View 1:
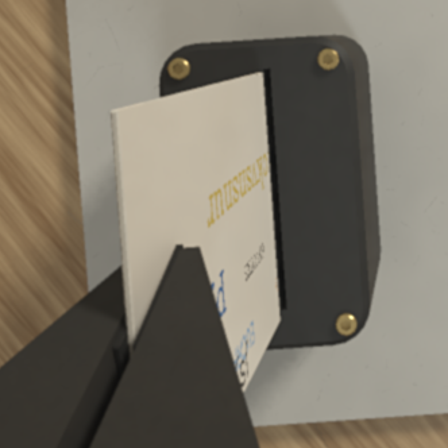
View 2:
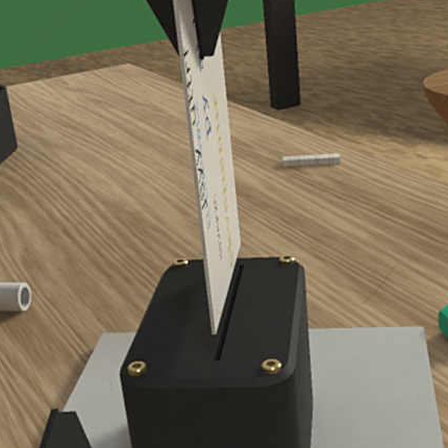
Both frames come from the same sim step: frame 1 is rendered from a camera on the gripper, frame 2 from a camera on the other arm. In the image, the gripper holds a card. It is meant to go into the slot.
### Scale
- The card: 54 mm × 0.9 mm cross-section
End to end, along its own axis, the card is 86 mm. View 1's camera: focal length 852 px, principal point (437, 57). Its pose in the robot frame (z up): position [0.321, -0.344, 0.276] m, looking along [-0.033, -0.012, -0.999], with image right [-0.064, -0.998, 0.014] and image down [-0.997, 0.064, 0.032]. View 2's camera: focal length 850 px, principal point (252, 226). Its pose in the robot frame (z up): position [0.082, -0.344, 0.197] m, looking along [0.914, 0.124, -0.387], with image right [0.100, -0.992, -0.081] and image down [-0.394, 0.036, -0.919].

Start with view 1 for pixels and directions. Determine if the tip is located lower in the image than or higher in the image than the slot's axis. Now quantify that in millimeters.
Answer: Lower, 0.3 mm

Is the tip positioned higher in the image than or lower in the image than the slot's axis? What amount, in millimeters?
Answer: Lower, 0.3 mm
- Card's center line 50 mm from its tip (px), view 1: (210, 259)
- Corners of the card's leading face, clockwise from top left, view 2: (237, 246), (240, 245), (216, 332), (213, 332)
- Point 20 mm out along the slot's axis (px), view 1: (257, 208)
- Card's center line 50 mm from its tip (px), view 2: (209, 107)
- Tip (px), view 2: (227, 284)
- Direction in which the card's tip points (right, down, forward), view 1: [-0.01, -0.03, 1.00]
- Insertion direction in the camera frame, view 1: [-0.01, -0.03, 1.00]
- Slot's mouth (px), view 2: (230, 307)
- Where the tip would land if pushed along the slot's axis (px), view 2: (230, 308)
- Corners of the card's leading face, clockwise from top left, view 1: (258, 79), (263, 79), (279, 314), (275, 314)
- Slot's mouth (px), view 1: (275, 189)
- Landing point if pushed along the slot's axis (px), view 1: (275, 191)
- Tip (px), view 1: (269, 197)
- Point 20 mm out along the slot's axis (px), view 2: (223, 242)
